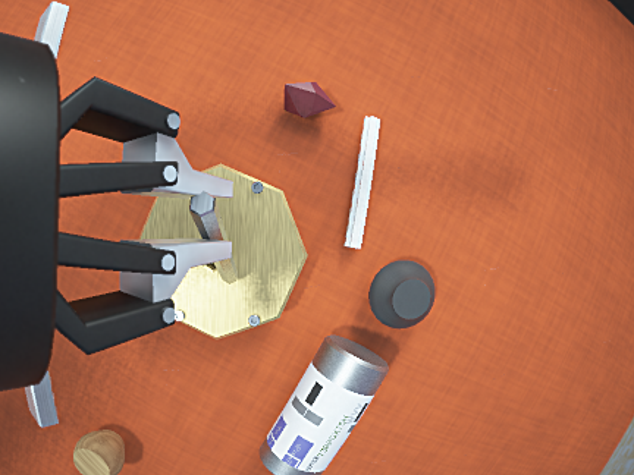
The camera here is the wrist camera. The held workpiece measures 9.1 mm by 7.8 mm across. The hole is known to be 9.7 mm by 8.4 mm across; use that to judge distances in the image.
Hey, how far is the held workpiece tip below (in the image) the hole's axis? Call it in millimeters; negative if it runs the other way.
6.8
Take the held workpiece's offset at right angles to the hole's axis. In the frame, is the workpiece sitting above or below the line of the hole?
Below
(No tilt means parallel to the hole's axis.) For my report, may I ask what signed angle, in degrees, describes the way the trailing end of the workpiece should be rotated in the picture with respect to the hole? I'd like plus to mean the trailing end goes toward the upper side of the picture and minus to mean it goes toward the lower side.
-22°
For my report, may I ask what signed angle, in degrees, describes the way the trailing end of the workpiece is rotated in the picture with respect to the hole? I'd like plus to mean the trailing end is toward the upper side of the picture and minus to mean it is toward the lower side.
+22°
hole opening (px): [212, 261]
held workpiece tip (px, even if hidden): [230, 276]
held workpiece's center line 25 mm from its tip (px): [224, 262]
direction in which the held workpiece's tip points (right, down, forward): [-0.07, 0.43, 0.90]
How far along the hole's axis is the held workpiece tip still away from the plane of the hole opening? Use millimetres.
Can't tell exactly from nearly end-on: roughly 0 to 20 mm. A look from the side would settle it.
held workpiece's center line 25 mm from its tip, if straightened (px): [221, 282]
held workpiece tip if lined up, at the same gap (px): [209, 262]
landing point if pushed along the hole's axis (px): [232, 274]
